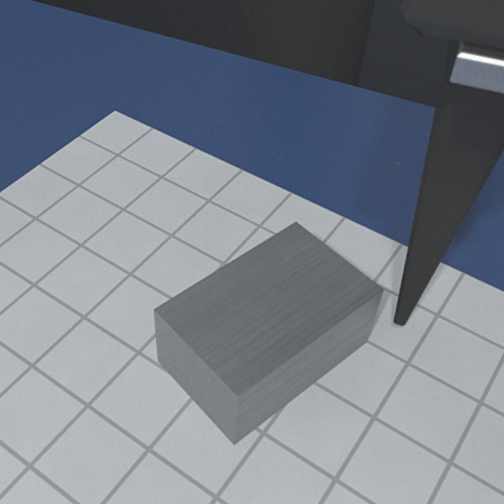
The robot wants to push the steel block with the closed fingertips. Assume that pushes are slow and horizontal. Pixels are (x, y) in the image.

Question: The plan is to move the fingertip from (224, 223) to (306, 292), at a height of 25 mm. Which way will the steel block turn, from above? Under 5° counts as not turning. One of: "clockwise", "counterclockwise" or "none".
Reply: clockwise
